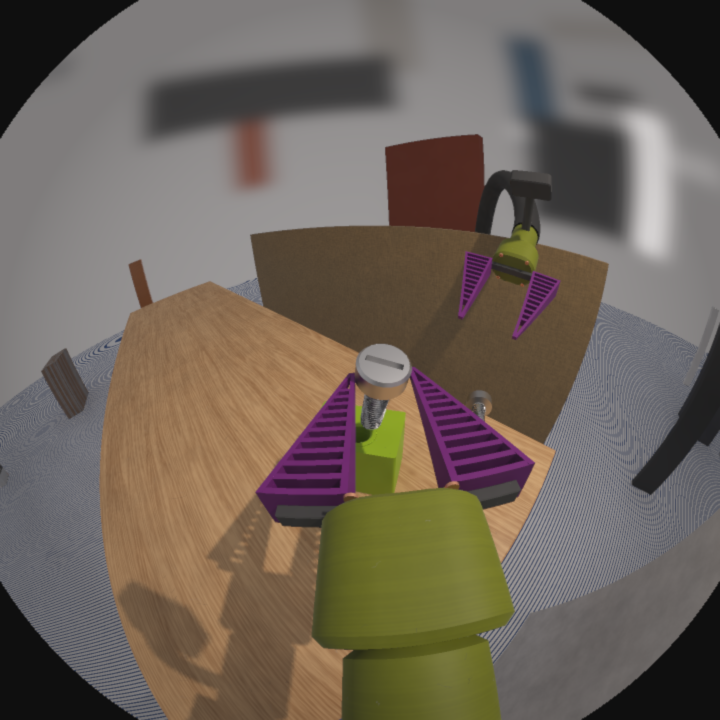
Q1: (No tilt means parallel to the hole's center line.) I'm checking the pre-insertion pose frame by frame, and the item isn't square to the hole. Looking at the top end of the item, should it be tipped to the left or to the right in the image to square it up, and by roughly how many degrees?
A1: To the left, about 7°
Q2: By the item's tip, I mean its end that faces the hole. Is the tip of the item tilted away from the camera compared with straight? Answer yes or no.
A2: yes
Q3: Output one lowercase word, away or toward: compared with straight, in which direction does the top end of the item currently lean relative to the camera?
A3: toward
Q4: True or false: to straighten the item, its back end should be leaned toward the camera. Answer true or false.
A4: false
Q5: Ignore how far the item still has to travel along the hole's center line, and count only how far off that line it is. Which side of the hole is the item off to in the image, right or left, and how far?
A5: Right, 11.5 mm
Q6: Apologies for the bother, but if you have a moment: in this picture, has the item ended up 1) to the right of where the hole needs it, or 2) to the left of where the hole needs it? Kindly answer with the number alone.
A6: 1
